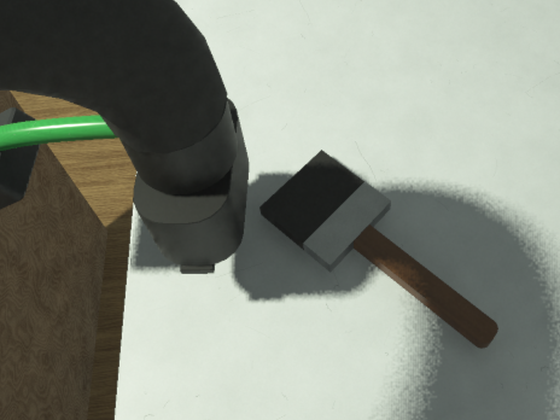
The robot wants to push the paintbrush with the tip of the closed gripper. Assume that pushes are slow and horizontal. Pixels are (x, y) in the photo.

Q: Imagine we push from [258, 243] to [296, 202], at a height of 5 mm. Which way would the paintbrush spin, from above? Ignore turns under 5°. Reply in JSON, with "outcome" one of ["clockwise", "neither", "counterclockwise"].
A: {"outcome": "clockwise"}
